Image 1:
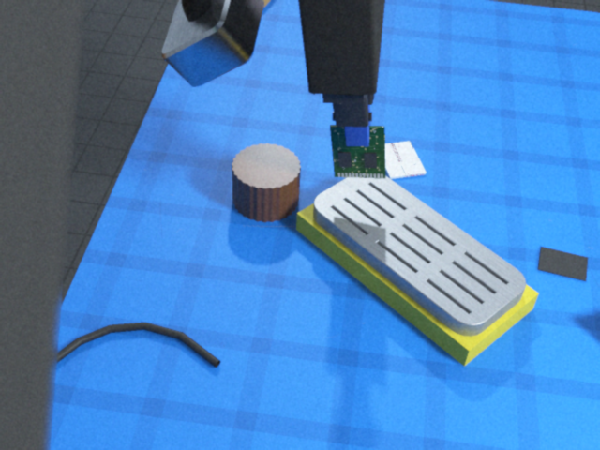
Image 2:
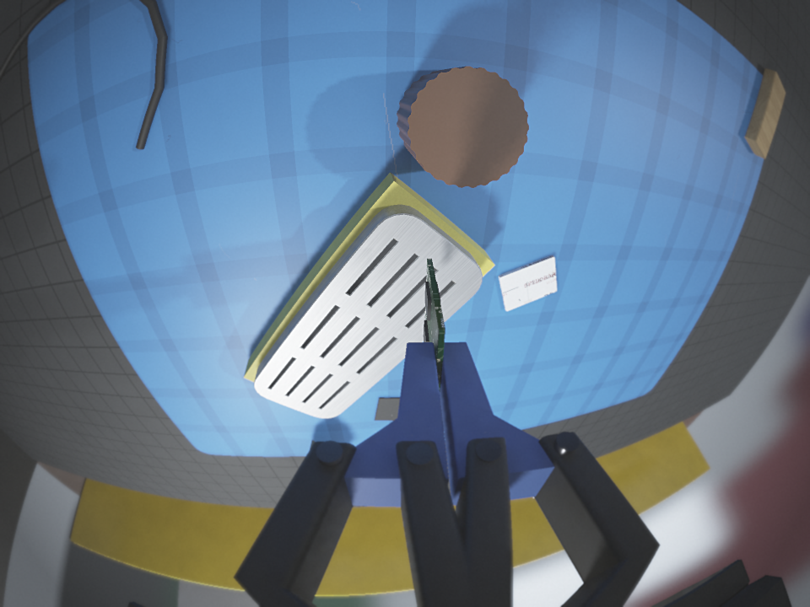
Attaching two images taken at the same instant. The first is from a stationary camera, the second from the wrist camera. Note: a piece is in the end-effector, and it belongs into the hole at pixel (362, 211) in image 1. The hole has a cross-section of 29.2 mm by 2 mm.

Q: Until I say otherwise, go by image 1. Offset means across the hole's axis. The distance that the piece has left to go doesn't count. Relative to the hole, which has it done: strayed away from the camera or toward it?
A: away
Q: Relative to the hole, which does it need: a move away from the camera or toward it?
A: toward
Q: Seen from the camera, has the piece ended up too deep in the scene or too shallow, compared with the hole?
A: Too deep
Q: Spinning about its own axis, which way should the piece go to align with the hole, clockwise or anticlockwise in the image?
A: It should go clockwise.
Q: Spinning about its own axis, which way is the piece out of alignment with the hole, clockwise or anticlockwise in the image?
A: It's out anticlockwise.
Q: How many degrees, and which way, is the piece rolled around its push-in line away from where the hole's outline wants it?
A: 40.7° counterclockwise.
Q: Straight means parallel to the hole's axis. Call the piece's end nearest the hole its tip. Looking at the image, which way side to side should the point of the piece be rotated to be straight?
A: Left
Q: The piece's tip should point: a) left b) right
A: a
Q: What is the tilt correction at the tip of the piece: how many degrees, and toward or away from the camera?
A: 8.2° toward the camera
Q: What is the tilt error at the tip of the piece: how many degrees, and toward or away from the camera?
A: 8.2° away from the camera
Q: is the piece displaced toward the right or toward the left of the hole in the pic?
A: toward the left
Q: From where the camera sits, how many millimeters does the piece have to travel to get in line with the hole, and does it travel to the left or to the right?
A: 4 mm, to the right
